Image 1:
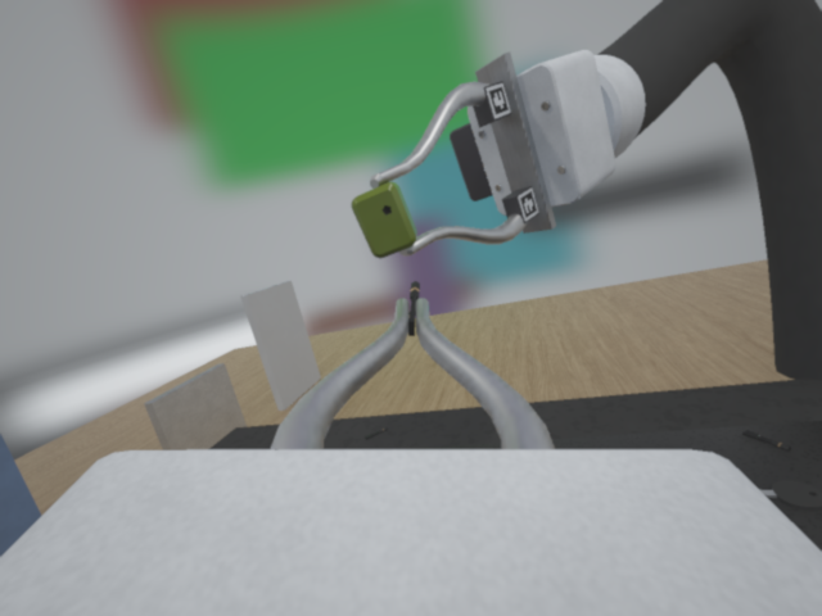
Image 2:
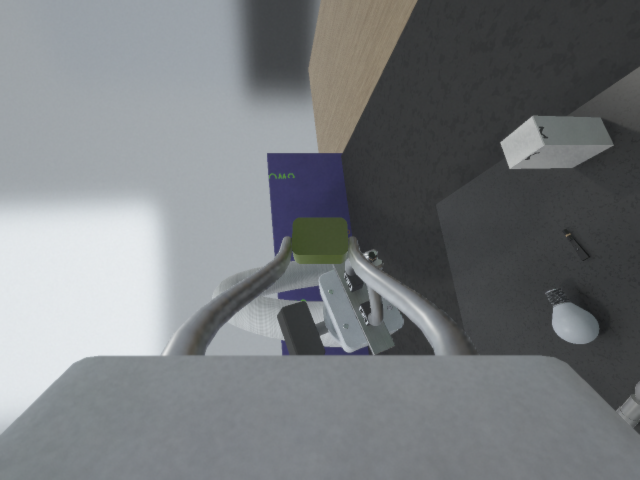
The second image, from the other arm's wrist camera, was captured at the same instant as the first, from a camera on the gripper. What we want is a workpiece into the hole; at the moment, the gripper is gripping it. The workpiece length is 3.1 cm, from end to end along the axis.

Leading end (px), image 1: (415, 284)
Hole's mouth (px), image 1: (387, 210)
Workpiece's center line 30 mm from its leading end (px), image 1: (411, 328)
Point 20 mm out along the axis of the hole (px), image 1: (381, 217)
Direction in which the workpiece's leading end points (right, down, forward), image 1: [0.06, -0.58, 0.81]
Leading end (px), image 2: (371, 254)
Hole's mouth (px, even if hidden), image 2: (312, 253)
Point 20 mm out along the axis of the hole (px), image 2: (312, 265)
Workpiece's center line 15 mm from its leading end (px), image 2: (372, 260)
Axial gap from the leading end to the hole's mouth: 0.3 cm
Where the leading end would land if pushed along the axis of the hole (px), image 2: (372, 252)
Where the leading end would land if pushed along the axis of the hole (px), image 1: (415, 282)
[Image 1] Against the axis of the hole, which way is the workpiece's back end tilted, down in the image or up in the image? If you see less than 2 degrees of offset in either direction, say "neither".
Down
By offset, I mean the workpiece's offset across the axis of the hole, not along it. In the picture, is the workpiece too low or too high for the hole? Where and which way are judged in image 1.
It's too low in the picture.
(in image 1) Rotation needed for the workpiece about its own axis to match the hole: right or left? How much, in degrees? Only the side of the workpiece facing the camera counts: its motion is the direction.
Unclear from this view: probably between 34 degrees left and 1 degree left. I'd look again from closer, or from another side.
